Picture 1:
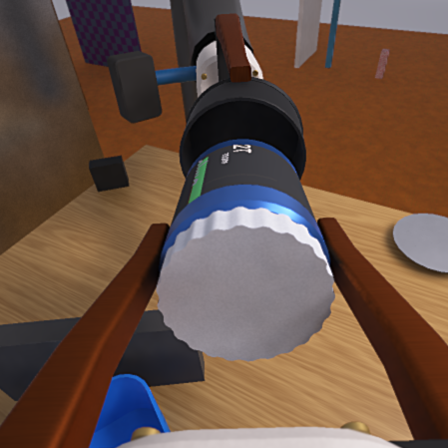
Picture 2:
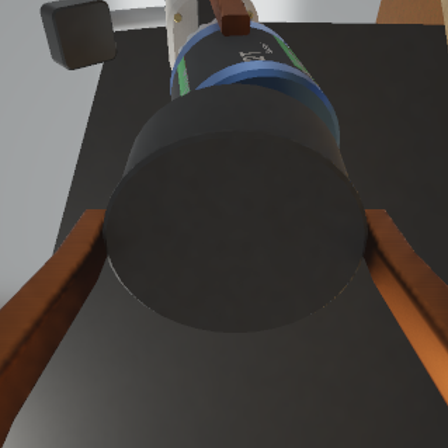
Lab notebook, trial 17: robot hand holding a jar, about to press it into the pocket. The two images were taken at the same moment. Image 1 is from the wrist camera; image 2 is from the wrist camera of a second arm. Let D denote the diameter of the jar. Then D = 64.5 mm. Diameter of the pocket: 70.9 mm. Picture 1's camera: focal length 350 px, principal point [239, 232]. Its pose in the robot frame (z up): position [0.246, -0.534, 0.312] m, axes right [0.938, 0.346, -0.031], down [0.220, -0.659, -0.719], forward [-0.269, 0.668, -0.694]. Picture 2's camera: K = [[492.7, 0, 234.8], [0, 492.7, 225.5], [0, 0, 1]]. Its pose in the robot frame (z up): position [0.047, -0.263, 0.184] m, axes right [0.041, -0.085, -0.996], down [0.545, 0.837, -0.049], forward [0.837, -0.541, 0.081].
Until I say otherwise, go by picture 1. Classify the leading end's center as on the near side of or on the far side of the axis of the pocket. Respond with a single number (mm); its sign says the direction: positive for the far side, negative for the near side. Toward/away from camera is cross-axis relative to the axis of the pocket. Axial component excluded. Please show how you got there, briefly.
Picture 1: leading end at [242, 195], pocket at [242, 161]
Picture 2: leading end at [259, 153], pocket at [235, 185]
Let g be the gap along the axis, d the offset away from picture 1's camera, and s the offset to the right in picture 1
s ≈ 1.2 mm
In picture 1 it looks 18.5 mm out along the axis: 0.46 g + 0.89 d - 0.01 s = 18.5
In picture 2 it looks 12.2 mm out along the axis: 0.56 g + 0.08 d - 0.82 s = 12.2
Solving: g = 22.2 mm, d = 9.3 mm
Final answer: 9.3
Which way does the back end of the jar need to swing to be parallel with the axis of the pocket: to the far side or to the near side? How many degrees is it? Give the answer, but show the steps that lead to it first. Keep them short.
If it were straight, the jar would be seen about 33° from end-on
It's seen about 25° from end-on
Its back end leans 33 - 25 = 8° to the near side, so its leading end points to the far side
Final answer: Far side, 8°
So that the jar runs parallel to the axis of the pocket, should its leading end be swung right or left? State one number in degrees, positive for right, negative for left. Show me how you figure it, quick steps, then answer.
Leading end at [242, 195]
50 mm back along its center line: [243, 244]
If it were straight, that would be at [238, 256]
The difference has a component of 4.5 px right
At about 2.27 px/mm, that's 4.5 / 2.27 = 2.0 mm
Its back end leans asin(2.0 / 50) = 2° that way, so its leading end points left
Final answer: 2
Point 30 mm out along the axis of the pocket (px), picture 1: [240, 188]
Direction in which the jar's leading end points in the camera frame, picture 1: [-0.01, -0.51, 0.86]
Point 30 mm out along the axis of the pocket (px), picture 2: [235, 143]
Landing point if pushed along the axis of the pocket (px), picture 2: [262, 186]
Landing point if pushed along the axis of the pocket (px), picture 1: [243, 175]
